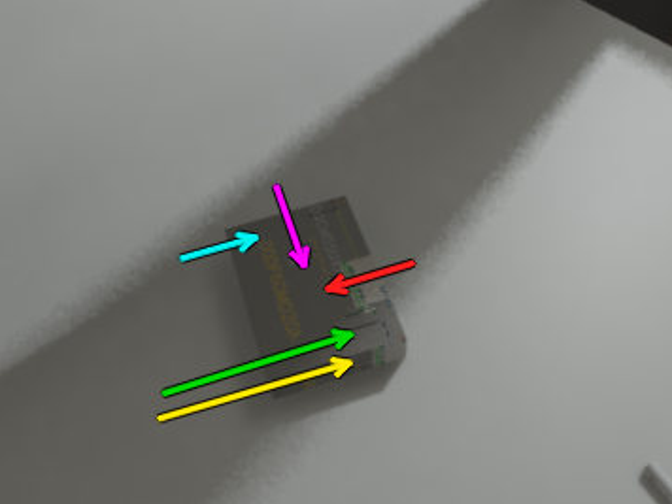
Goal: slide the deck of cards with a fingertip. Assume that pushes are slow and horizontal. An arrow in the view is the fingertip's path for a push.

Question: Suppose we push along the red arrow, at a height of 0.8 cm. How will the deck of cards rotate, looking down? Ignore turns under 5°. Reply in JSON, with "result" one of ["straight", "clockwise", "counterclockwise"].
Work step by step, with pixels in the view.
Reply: The push goes from (412, 263) to (328, 288).
In the view, it goes mostly left.
The center of mass is at (312, 290).
The push's line passes through the center of mass.
Pushing left, through the center of mass, slides it with almost no turn.
Answer: {"result": "straight"}
